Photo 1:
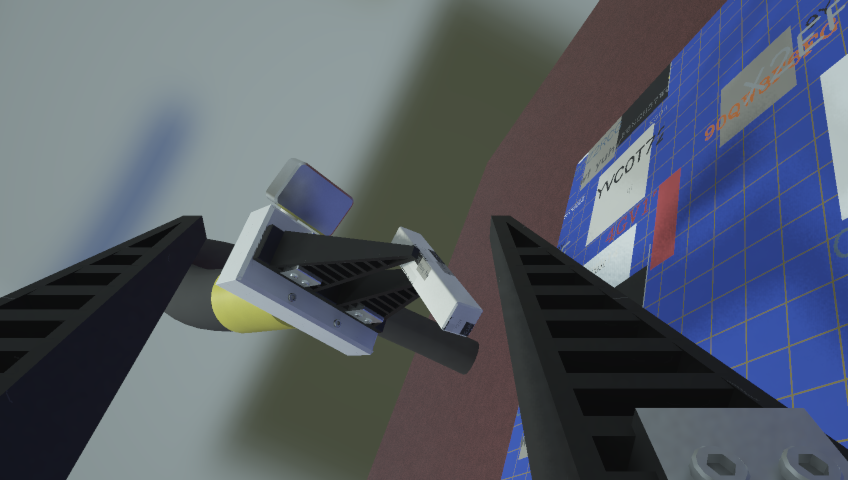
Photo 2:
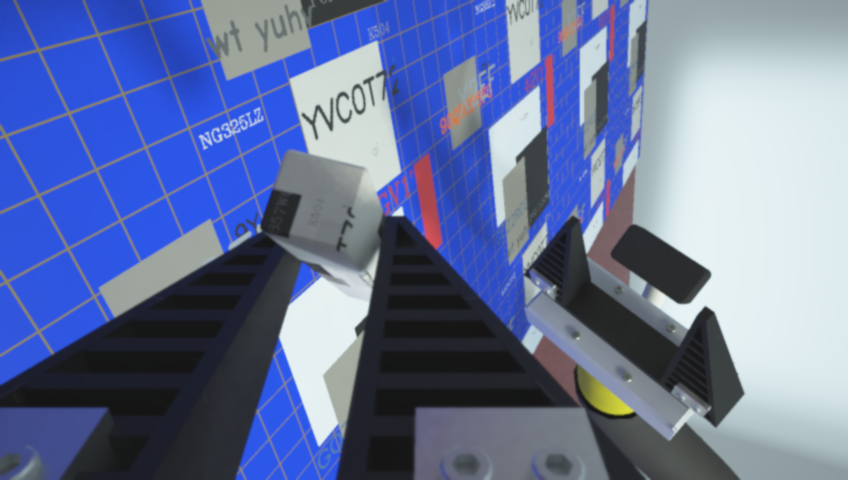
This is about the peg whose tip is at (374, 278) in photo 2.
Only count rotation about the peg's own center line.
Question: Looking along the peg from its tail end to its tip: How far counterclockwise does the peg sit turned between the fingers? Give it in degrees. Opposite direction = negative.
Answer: -15
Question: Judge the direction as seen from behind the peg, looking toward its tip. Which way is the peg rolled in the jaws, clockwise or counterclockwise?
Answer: Clockwise
